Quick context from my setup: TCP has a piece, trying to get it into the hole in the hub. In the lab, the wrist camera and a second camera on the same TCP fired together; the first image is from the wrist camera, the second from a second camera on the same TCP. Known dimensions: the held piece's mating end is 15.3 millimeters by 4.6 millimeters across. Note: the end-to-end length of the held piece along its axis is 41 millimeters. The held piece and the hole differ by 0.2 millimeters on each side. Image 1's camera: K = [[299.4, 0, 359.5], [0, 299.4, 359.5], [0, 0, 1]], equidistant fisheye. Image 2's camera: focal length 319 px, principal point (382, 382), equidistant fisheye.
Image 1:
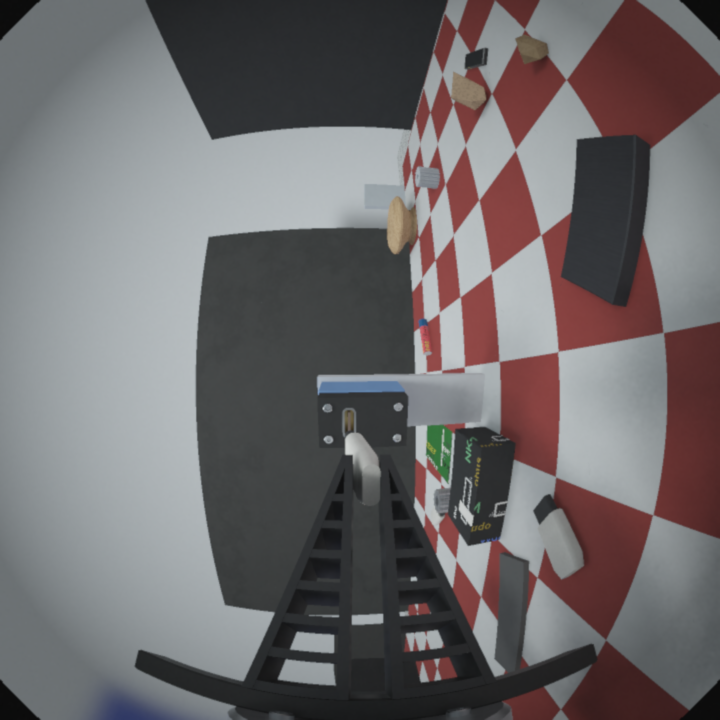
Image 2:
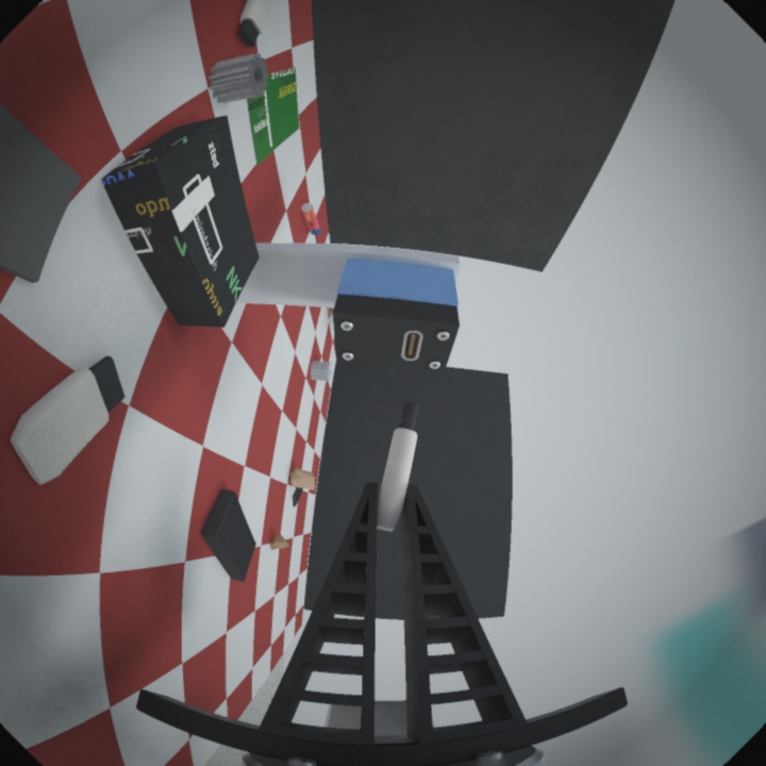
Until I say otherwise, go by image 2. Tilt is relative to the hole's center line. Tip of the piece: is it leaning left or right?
Right.
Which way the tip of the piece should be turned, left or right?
It should be turned to the left.
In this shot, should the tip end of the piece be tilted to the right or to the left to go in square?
It should be tilted to the left.
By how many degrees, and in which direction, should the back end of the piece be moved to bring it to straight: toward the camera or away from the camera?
6°, toward the camera
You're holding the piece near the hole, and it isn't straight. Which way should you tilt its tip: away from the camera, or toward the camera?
away
